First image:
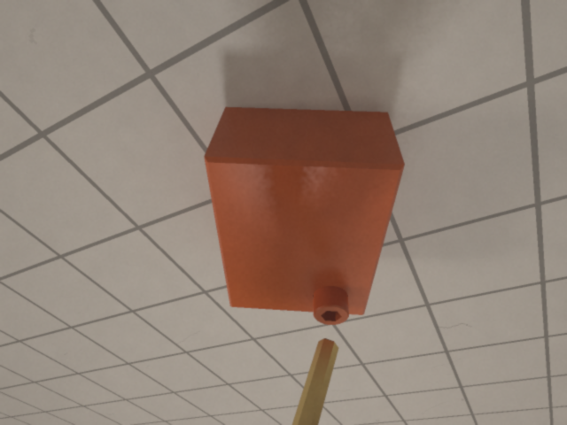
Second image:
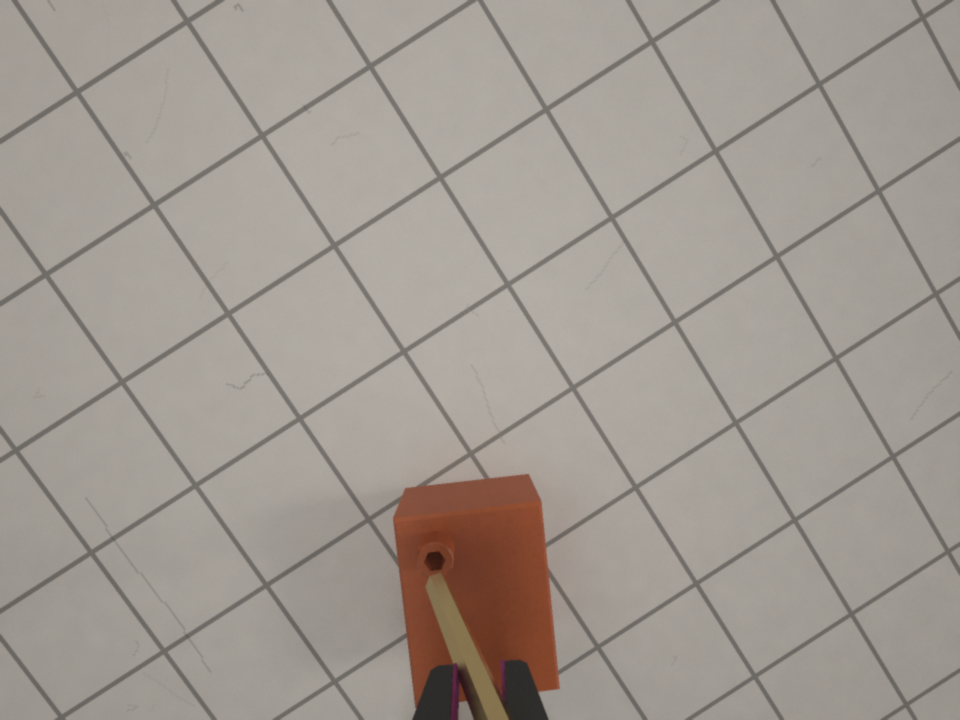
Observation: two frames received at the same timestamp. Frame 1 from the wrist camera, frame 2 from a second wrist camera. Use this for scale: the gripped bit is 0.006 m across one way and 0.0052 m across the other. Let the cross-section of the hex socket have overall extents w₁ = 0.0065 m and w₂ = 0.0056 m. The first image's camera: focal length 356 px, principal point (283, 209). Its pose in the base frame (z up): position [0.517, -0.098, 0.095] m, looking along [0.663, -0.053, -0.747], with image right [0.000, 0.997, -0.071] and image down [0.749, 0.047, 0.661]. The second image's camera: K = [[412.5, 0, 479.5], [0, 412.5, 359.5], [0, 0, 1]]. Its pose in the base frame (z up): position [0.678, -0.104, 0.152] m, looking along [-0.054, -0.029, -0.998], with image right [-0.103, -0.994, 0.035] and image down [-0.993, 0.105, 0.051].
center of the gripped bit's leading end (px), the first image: (328, 343)
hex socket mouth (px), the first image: (331, 316)
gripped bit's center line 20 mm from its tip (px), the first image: (307, 415)
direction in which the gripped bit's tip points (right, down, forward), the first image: [0.35, -0.64, 0.68]
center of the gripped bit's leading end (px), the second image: (436, 583)
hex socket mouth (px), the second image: (434, 561)
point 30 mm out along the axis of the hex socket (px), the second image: (424, 635)
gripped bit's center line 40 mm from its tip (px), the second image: (484, 697)
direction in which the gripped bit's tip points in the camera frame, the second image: [-0.31, 0.01, 0.95]
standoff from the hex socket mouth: 9.4 mm
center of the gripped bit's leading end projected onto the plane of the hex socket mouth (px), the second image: (438, 563)
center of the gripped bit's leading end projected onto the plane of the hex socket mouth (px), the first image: (328, 314)
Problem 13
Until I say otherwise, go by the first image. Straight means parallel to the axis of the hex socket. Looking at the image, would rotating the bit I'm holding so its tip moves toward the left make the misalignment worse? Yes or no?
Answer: No
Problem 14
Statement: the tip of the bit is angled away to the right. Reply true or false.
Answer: true
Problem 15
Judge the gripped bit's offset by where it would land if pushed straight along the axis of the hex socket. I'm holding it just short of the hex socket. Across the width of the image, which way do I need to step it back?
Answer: To the right.
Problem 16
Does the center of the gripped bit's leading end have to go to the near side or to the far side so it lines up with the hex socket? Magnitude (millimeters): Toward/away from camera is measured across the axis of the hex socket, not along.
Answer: far side, 1.0 mm
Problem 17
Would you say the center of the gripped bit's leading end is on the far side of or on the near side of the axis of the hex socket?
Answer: near side
